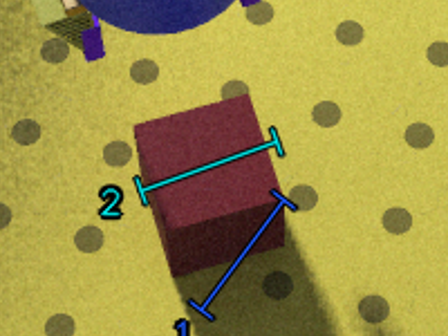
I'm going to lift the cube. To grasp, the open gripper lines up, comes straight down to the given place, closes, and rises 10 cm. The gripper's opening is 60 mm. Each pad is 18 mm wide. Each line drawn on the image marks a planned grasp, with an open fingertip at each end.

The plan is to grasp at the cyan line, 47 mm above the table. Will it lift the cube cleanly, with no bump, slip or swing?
Yes
